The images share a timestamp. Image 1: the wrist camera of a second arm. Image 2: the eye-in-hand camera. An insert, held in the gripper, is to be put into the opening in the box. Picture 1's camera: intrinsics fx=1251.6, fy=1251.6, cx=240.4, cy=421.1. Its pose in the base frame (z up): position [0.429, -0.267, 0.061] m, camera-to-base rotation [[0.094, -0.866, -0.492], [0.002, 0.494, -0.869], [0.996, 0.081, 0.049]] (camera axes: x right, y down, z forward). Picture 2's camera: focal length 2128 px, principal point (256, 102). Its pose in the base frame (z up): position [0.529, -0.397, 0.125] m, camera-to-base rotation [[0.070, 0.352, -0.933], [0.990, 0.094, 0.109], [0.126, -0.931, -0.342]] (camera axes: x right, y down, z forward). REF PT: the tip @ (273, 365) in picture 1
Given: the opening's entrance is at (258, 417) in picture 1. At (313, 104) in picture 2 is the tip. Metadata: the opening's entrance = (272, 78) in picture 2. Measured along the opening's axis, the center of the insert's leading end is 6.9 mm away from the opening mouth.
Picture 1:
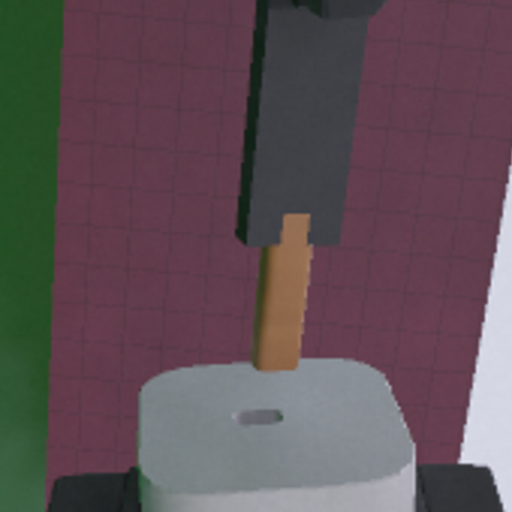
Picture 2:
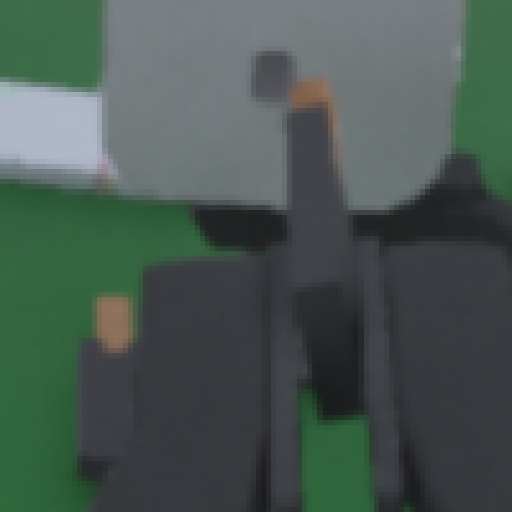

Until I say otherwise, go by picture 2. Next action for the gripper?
Swing the insert's back end 8° away from the camera, pivoting on its tip. Roll it 15° clockwise, as seen from its back end. Shift the insert 3.2 mm left and 1.2 mm away from the camera. Then push it straight in.
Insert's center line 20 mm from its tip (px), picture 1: (296, 158)
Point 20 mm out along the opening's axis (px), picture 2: (274, 204)
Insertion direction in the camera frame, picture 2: [0.00, -0.47, 0.88]
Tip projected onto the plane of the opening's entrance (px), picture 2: (312, 64)
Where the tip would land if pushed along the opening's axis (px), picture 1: (275, 429)

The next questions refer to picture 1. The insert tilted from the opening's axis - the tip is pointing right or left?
Left

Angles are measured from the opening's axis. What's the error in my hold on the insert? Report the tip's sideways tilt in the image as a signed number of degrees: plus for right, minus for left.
-7°
